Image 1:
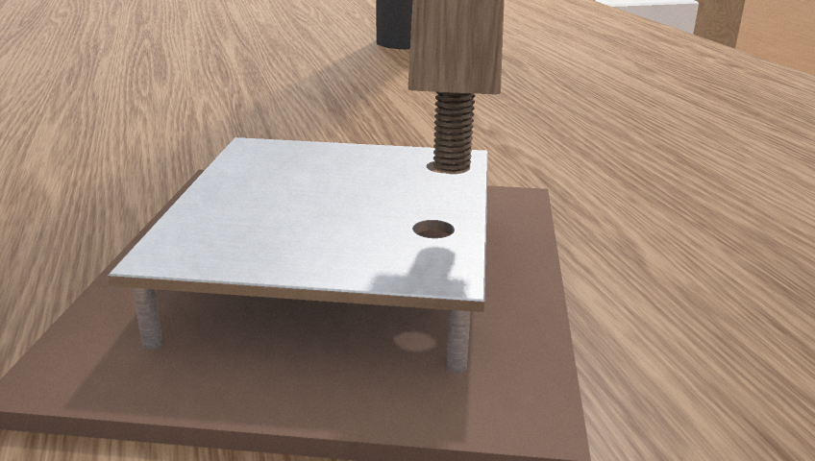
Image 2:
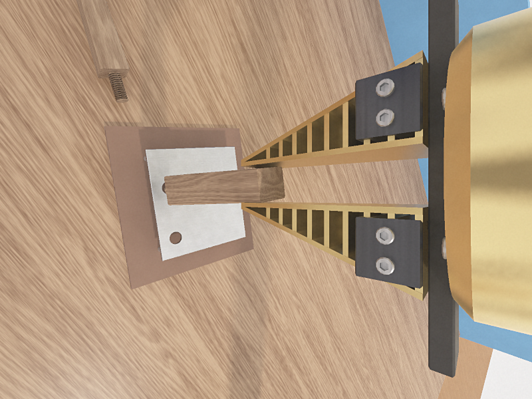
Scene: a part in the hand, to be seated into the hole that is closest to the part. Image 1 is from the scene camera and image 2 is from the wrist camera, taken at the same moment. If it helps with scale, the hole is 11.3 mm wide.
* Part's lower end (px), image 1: (451, 167)
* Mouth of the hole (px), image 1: (433, 228)
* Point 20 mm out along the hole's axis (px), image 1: (436, 158)
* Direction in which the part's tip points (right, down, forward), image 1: [-0.02, 0.90, 0.44]
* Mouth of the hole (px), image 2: (168, 187)
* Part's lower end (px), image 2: (170, 189)
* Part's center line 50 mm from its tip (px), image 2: (194, 188)
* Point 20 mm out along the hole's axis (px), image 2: (176, 187)
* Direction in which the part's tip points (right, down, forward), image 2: [-0.62, 0.00, 0.79]
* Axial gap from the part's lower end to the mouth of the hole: 17 mm
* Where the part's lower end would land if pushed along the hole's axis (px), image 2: (164, 190)
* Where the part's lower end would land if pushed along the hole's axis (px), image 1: (449, 227)
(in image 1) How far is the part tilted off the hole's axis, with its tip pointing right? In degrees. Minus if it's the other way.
0
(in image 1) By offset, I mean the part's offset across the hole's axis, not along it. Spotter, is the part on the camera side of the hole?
No
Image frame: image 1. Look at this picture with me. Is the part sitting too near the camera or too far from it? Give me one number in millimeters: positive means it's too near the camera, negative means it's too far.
-1 mm
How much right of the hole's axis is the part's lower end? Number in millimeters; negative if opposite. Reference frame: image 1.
4
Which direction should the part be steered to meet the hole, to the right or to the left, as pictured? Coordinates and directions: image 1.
It should be steered to the left.
